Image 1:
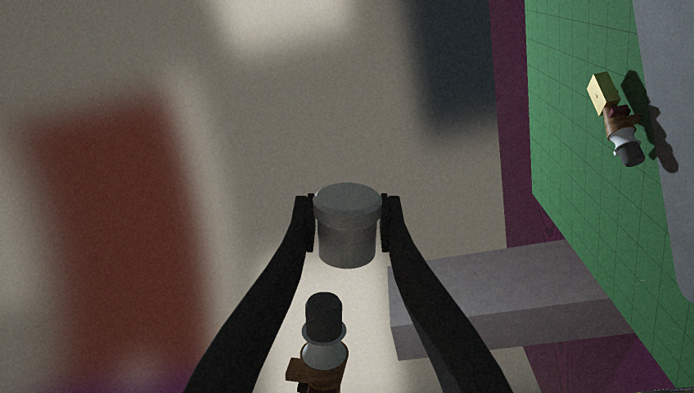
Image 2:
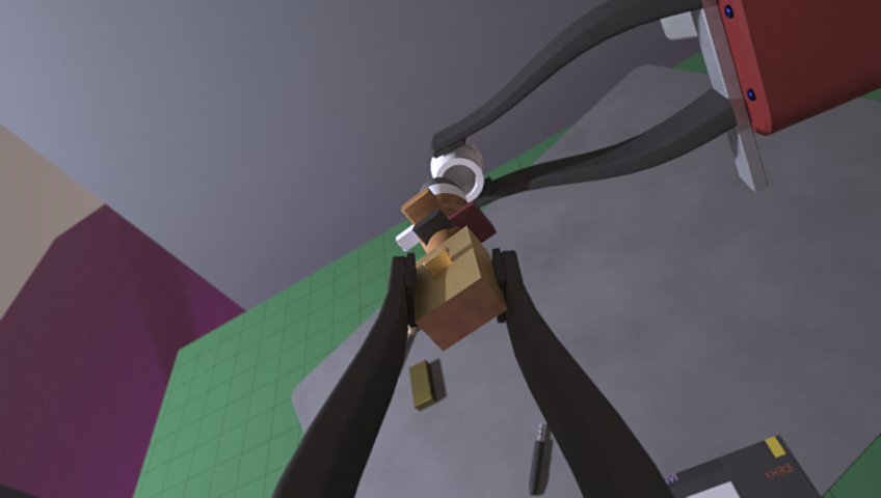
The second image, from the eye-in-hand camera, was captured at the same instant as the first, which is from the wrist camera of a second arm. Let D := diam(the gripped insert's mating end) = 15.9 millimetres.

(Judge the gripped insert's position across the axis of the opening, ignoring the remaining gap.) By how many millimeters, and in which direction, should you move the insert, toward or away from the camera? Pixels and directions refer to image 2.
6.3 mm away from the camera
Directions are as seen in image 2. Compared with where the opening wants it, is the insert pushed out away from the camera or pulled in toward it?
Pulled in
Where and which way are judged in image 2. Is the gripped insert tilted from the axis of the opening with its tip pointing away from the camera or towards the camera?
away
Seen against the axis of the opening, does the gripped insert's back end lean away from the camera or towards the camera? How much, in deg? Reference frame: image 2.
towards, 2°
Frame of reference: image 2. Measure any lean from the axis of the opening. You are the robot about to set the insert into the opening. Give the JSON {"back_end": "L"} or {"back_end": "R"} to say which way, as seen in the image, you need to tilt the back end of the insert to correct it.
{"back_end": "L"}
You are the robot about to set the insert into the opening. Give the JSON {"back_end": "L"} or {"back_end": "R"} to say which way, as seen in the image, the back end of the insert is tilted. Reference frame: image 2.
{"back_end": "R"}
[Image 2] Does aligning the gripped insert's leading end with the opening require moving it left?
no
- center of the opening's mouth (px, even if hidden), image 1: [346, 251]
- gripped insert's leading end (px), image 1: [323, 301]
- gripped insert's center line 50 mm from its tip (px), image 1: [324, 388]
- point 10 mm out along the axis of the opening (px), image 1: [346, 272]
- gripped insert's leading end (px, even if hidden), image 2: [439, 194]
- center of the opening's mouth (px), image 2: [459, 181]
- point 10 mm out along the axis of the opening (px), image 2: [459, 190]
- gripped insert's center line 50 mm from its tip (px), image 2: [449, 249]
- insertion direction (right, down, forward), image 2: [0.00, -0.47, 0.88]
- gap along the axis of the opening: 28.9 mm
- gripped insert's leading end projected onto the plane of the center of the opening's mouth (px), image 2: [439, 169]
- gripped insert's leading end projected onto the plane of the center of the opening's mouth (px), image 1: [322, 244]
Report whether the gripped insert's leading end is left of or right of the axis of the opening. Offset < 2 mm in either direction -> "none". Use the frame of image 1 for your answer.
left
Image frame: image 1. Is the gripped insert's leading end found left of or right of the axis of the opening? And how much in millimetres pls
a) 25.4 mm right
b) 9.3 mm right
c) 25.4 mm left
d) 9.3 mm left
d
